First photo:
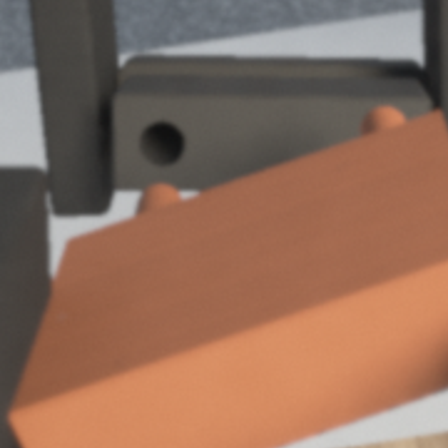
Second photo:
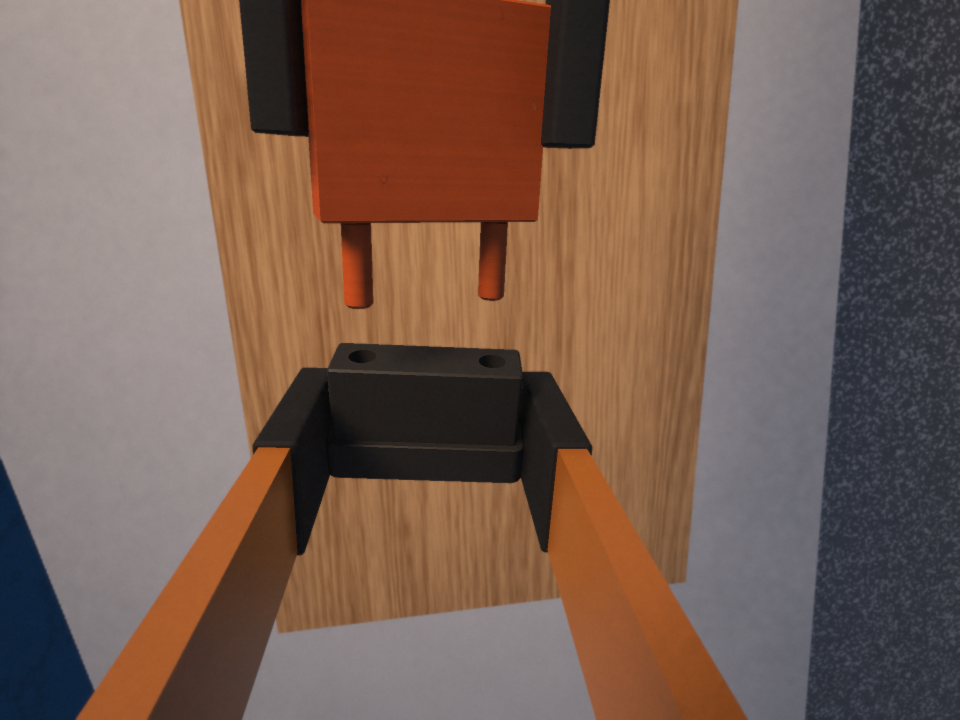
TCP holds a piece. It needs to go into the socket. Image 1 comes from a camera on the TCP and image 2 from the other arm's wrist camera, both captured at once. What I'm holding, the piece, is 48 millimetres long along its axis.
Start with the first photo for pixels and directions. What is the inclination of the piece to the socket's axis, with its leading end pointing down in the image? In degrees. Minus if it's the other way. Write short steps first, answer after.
Leading end at (272, 165)
30 mm back along its center line: (271, 287)
If it were straight, that would be at (268, 238)
The difference has a component of 50.6 px down in the image
At about 11.52 px/mm, that's 50.6 / 11.52 = 4.4 mm
Its back end leans asin(4.4 / 30) = 8° that way, so its leading end points up in the image
Final answer: -8

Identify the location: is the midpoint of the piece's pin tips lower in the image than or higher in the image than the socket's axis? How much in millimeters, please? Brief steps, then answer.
Leading end at (272, 165), socket at (272, 145)
Gap along the axis ≈ 11.6 mm
Pushed straight in, it lands at (272, 144)
Its miss has a component of 0.2 px up in the image
Scale that way ≈ 8.69 px/mm
Offset = 0.2 / 8.69 = 0.0 mm
Final answer: 0.0 mm

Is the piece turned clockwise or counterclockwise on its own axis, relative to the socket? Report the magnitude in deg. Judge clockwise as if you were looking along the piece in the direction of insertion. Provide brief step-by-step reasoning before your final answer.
Across its leading end, its midline runs from (139, 211) to (404, 119)
Matched to the socket, that would run from (129, 164) to (411, 166)
So it's rolled about 21° counterclockwise
Final answer: Counterclockwise, 21°

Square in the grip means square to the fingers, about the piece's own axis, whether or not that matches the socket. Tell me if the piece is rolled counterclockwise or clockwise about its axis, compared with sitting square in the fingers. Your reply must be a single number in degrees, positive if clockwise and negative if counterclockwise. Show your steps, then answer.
Across its leading end, its midline runs from (139, 211) to (404, 119)
Square in the fingers, that would run from (129, 164) to (411, 166)
So it's rolled about 21° counterclockwise
Final answer: -21
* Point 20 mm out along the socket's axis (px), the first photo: (271, 183)
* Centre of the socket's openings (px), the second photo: (427, 358)
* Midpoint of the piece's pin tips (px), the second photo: (427, 302)
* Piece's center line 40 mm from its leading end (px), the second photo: (429, 51)
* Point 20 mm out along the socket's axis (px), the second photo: (428, 257)
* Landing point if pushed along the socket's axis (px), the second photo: (427, 358)
